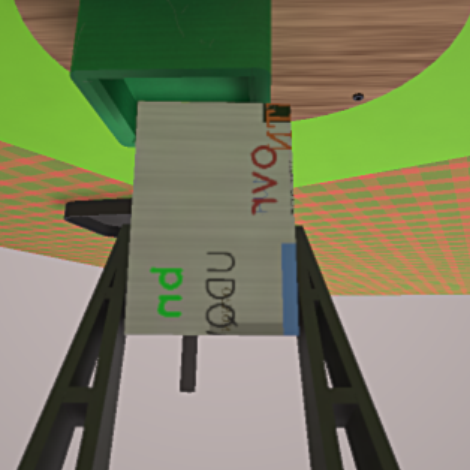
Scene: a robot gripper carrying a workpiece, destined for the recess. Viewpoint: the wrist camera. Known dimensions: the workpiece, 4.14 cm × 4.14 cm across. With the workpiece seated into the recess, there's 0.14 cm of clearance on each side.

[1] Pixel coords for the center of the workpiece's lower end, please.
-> [214, 132]
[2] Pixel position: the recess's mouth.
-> [183, 115]
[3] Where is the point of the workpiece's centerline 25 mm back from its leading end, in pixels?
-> [213, 210]
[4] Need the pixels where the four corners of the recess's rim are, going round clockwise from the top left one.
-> [95, 82], [247, 80], [252, 141], [134, 141]
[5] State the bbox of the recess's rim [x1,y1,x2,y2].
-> [95, 80, 252, 141]
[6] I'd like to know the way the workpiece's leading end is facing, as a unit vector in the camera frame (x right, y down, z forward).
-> [0.01, -0.96, 0.27]
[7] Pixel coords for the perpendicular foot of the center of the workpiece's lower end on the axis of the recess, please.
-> [181, 138]
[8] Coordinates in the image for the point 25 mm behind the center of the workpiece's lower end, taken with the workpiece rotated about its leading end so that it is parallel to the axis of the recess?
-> [211, 209]
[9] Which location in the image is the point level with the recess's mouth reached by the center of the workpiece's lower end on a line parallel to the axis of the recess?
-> [215, 108]
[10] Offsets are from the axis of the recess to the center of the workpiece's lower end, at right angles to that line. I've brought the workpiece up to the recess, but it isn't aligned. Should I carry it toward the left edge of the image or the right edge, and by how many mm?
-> The left edge, 10.2 mm
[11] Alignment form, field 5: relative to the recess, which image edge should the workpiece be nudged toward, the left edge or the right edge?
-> Left edge
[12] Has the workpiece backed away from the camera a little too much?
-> No
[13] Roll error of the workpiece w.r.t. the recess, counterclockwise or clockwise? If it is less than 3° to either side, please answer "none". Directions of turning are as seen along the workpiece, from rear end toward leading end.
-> clockwise
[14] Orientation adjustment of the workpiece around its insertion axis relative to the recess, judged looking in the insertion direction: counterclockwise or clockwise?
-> counterclockwise
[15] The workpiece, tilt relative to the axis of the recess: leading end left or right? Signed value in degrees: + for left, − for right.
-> 2
